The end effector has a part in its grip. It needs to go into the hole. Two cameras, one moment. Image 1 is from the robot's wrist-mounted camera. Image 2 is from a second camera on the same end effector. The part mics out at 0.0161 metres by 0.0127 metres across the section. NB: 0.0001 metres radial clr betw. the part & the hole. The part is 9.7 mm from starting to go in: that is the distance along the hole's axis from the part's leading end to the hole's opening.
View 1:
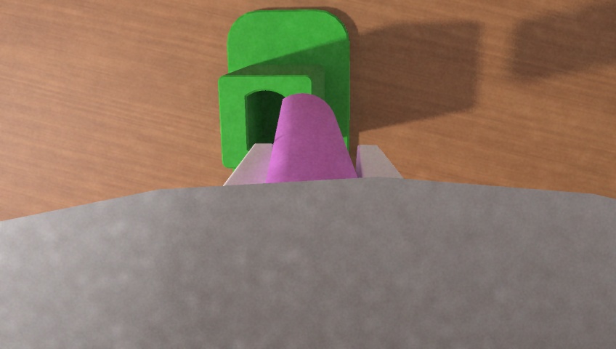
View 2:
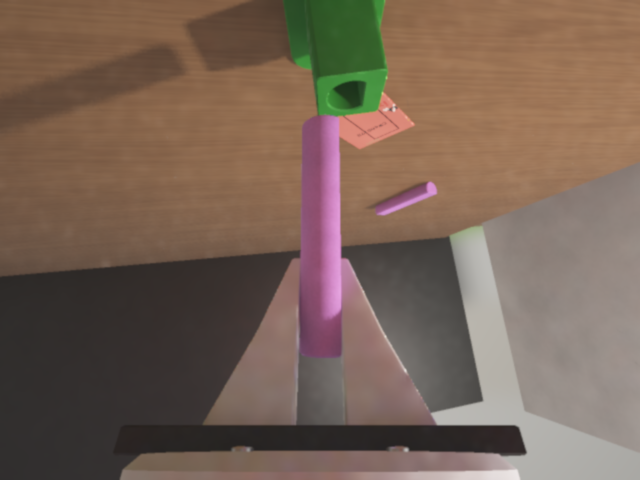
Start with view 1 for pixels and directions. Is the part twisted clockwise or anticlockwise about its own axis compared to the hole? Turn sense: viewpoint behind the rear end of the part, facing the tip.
clockwise
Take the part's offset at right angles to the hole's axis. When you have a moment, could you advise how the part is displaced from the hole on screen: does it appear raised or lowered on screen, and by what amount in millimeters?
Raised, 0.9 mm
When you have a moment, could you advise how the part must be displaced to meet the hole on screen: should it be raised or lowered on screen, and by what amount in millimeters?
Lowered, 0.9 mm
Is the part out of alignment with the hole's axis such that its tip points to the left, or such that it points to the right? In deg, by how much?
7° left
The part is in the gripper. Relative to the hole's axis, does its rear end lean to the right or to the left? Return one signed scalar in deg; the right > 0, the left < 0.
7
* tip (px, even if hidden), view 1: (302, 127)
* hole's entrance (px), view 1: (266, 123)
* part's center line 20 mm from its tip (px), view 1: (302, 145)
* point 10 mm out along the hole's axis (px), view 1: (258, 130)
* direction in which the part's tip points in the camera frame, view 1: [-0.01, -0.26, 0.97]
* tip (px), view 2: (324, 126)
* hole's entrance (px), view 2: (350, 97)
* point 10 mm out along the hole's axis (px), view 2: (354, 122)
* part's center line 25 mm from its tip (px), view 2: (325, 193)
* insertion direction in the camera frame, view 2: [-0.12, -0.97, 0.19]
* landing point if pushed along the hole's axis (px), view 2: (321, 102)
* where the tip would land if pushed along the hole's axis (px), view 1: (306, 120)
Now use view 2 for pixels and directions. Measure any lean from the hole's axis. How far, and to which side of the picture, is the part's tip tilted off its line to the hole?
7° to the right
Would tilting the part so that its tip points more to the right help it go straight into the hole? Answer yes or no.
no
